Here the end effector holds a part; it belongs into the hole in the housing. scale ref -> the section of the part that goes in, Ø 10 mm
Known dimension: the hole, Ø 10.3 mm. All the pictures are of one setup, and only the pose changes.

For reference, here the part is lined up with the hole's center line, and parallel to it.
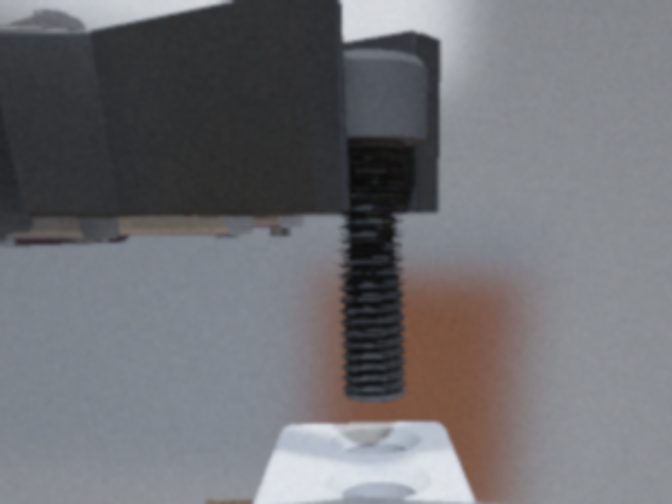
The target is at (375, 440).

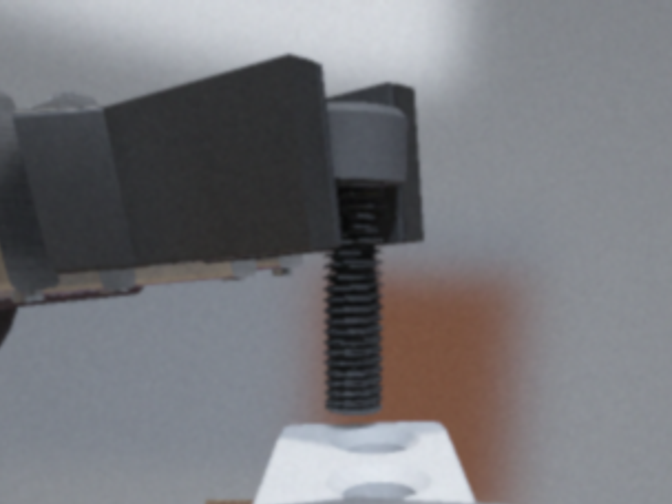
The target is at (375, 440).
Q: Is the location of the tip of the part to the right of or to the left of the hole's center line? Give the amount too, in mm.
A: left, 3 mm
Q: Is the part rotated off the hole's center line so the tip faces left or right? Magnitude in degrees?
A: left, 2°
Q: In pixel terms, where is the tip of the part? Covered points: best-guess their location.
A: (353, 408)
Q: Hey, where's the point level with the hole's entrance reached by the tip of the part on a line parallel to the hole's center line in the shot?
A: (354, 426)

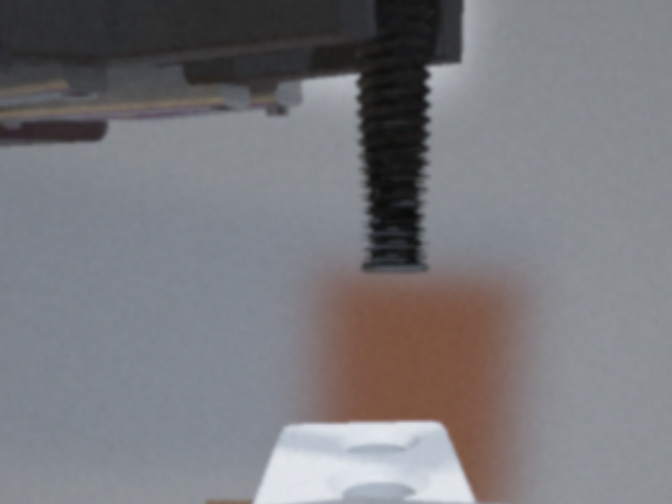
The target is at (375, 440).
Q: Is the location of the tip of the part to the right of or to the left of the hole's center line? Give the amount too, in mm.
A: right, 3 mm
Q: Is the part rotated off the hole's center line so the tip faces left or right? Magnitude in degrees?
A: 0°
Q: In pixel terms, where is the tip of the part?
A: (395, 271)
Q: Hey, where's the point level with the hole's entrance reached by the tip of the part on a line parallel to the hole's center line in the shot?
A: (397, 444)

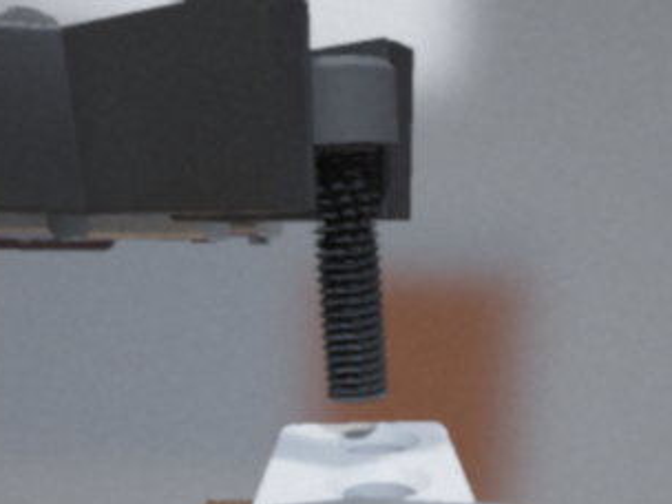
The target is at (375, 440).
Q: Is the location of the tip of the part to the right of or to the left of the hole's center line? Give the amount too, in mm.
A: left, 3 mm
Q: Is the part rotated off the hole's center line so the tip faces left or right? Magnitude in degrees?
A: right, 2°
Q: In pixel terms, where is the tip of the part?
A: (358, 394)
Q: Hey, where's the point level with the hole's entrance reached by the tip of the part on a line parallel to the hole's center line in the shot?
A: (359, 437)

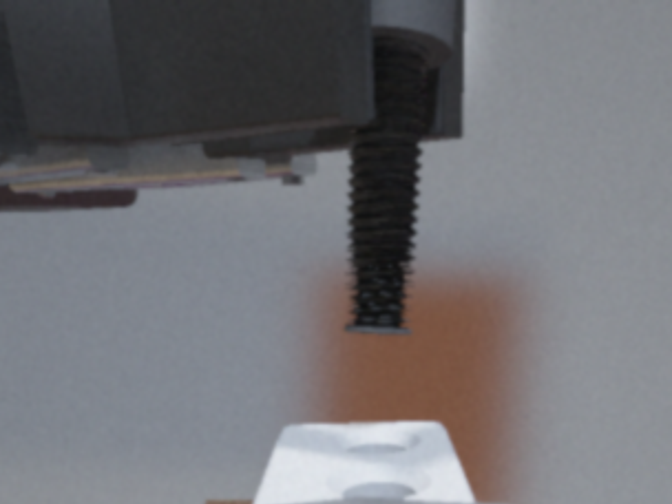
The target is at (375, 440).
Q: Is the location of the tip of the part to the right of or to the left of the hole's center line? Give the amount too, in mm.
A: right, 1 mm
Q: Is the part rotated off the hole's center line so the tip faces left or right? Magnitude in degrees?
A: left, 4°
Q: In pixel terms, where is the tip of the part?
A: (377, 333)
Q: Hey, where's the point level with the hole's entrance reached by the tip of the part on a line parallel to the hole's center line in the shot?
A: (380, 450)

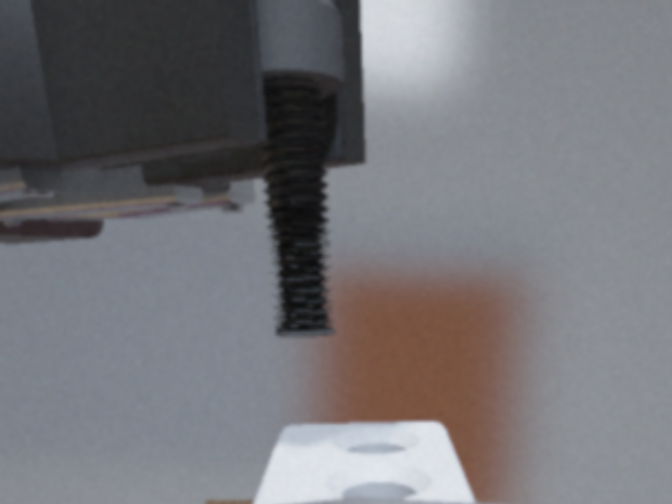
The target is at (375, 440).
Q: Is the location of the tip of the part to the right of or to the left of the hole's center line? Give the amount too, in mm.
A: left, 10 mm
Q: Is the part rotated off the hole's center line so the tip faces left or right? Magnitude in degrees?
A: 0°
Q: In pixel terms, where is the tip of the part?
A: (305, 334)
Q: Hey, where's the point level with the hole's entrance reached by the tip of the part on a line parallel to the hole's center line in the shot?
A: (311, 428)

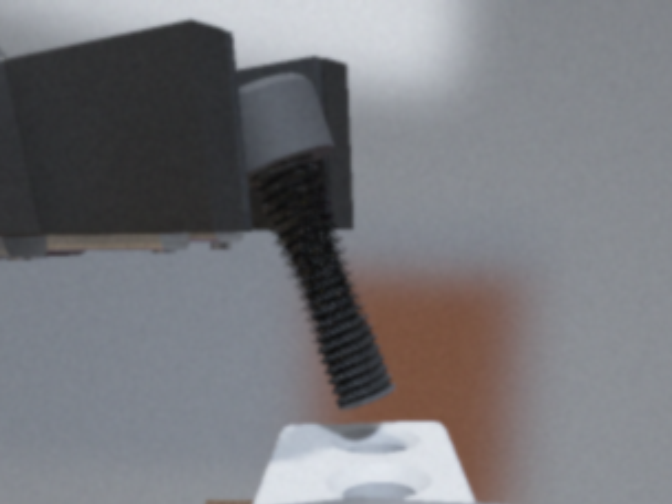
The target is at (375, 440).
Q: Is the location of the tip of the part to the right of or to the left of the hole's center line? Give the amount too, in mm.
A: left, 1 mm
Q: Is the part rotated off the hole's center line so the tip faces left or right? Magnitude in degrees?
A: right, 19°
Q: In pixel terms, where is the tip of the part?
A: (367, 398)
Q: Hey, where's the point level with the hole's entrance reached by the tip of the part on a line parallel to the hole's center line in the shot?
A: (368, 438)
